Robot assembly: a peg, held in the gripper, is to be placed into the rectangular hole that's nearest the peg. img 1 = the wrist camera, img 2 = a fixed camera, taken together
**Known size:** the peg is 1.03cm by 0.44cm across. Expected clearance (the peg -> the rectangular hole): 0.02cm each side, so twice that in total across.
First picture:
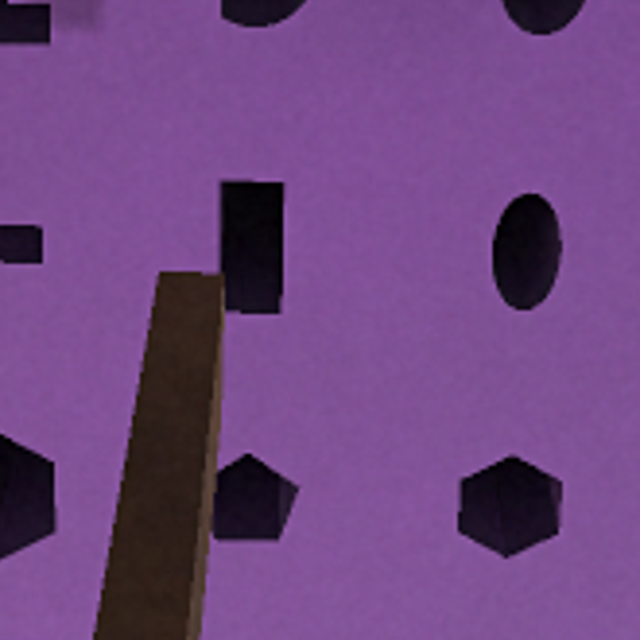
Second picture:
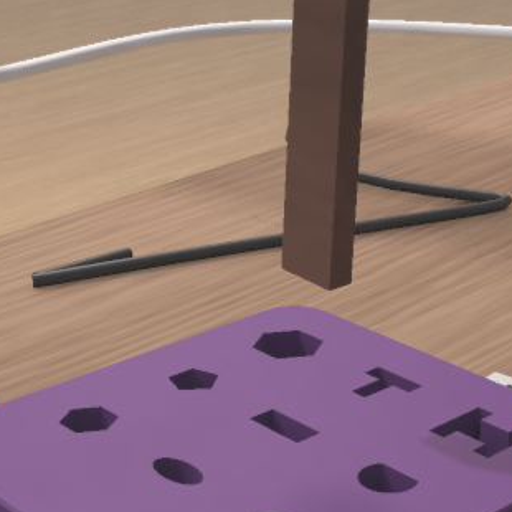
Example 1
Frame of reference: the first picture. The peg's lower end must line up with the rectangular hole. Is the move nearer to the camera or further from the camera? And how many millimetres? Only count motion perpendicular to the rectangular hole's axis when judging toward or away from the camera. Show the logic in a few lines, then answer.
The first picture: tip at (190, 344), rectangular hole at (251, 248)
The second picture: tip at (315, 275), rectangular hole at (284, 425)
Let g be the gap along the axis, d the offset away from the first picture's camera, and s the offset to the right in the first picture
s ≈ -3.8 mm
In the first picture it looks 6.6 mm out along the axis: 0.37 g + 0.93 d + 0.03 s = 6.6
In the second picture it looks 21.8 mm out along the axis: 0.89 g + 0.35 d - 0.29 s = 21.8
Solving: g = 24.2 mm, d = -2.4 mm
Answer: further, 2.4 mm
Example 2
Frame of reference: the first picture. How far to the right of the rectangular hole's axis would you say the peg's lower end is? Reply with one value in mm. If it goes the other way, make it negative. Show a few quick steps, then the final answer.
Tip at (190, 344), rectangular hole at (251, 248)
Gap along the axis ≈ 24.2 mm
Pushed straight in, it lands at (202, 215)
Its miss has a component of 50.9 px to the left
Scale that way ≈ 13.24 px/mm
Offset = 50.9 / 13.24 = 3.8 mm
Answer: -3.8
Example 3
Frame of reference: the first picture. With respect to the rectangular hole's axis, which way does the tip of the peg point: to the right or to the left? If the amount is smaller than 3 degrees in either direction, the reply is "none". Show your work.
Tip at (190, 344)
30 mm back along its center line: (164, 539)
If it were straight, that would be at (170, 561)
The difference has a component of 7.7 px to the left
At about 17.85 px/mm, that's 7.7 / 17.85 = 0.4 mm
Its rear end leans asin(0.4 / 30) = 1° that way, so its tip points to the right
Answer: none
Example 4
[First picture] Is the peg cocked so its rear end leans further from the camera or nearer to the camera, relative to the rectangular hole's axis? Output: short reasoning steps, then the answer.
If it were straight, the peg would be seen about 24° from end-on
It's seen about 21° from end-on
Its rear end leans 24 - 21 = 3° nearer to the camera, so its tip points further from the camera
Answer: nearer
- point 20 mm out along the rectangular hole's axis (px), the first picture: (246, 356)
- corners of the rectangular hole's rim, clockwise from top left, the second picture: (249, 418), (272, 408), (320, 432), (297, 443)
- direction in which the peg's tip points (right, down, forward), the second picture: [-0.04, 0.93, 0.36]
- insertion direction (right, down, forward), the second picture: [-0.01, 0.94, 0.34]
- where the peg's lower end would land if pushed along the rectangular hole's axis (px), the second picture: (314, 423)
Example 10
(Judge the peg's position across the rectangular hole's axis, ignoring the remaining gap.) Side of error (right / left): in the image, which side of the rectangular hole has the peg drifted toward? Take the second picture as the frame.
Right
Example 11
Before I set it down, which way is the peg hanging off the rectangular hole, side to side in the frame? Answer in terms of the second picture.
Right
